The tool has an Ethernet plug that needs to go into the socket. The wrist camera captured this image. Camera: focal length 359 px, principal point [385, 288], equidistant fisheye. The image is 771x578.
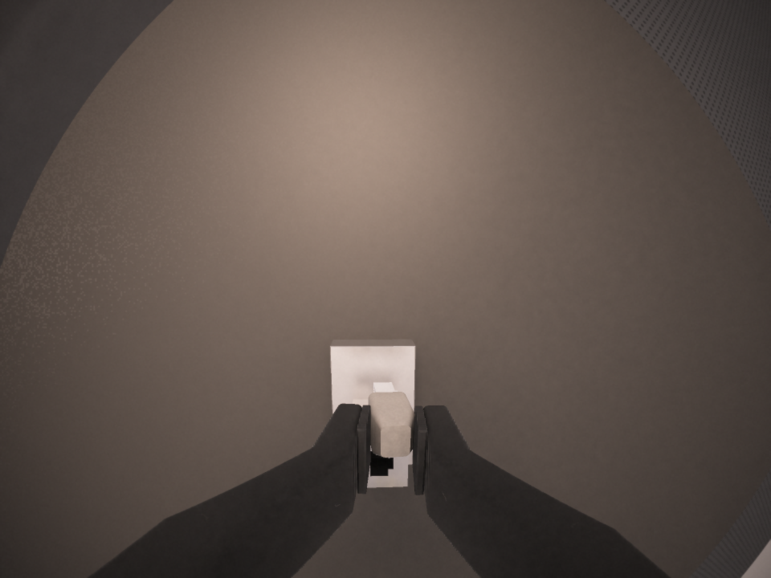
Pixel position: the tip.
[382, 396]

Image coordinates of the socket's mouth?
[379, 463]

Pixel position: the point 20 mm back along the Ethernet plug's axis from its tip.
[388, 418]

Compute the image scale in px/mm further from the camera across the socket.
2.0

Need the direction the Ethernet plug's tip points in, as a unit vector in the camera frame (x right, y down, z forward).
[-0.11, -0.06, 0.99]

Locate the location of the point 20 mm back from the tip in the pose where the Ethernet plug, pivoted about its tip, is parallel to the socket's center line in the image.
[384, 418]

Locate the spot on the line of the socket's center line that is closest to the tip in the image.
[379, 466]

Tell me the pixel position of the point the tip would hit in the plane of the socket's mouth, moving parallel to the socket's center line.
[382, 394]

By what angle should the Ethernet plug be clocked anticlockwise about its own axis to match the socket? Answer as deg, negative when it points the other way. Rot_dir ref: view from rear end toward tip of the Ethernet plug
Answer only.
1

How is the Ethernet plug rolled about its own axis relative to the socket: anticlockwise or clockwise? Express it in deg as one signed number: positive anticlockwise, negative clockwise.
-1

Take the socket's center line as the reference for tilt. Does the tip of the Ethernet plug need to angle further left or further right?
Further right

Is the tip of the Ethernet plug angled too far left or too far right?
Too far left

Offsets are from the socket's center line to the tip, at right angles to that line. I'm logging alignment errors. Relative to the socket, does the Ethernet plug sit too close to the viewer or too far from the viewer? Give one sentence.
It sits too close to the viewer.

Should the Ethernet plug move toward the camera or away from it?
away
